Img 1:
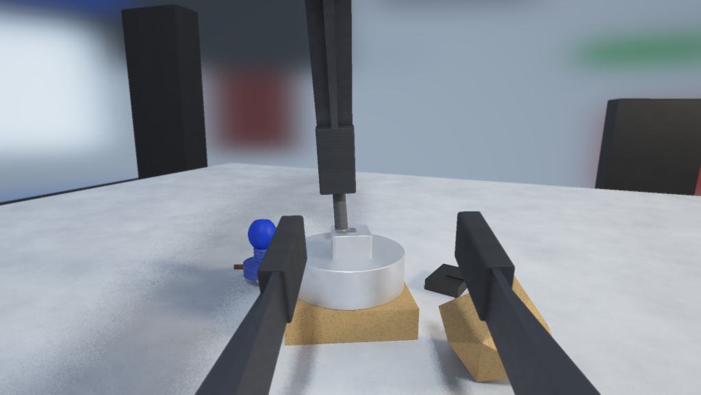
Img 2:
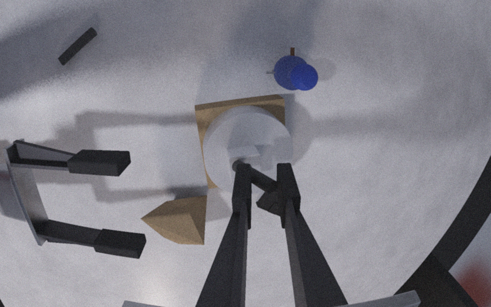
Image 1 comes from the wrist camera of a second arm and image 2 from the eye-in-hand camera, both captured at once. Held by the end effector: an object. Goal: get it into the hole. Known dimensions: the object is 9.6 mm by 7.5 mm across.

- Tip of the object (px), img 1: (342,229)
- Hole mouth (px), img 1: (350,230)
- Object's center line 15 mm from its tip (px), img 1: (340,205)
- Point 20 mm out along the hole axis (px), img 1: (351,199)
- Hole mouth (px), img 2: (245,169)
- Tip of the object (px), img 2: (237,165)
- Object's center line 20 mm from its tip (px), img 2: (252,175)
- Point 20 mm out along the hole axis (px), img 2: (251,182)
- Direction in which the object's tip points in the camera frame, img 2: [-0.55, -0.29, 0.79]
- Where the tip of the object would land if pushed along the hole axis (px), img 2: (236,164)
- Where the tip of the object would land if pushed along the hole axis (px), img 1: (342,233)
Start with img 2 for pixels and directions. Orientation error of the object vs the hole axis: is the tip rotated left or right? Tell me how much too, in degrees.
22° left
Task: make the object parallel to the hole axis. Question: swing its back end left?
Yes
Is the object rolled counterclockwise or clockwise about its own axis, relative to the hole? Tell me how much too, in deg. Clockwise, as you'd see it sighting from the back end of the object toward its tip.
5° counterclockwise
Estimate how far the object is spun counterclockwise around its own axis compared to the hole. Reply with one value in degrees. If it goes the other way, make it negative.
5
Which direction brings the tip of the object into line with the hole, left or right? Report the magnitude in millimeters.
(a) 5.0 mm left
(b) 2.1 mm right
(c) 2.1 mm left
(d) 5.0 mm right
d
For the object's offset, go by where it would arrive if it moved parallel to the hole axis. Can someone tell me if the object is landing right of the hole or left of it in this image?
It's landing left of it.
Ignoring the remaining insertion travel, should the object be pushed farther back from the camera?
Yes.
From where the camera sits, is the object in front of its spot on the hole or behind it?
in front
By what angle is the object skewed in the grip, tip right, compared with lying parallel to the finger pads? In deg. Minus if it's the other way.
-35
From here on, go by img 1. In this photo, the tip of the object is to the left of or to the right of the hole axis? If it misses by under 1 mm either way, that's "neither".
Left
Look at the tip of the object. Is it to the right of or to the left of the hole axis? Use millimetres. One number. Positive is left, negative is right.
5.2
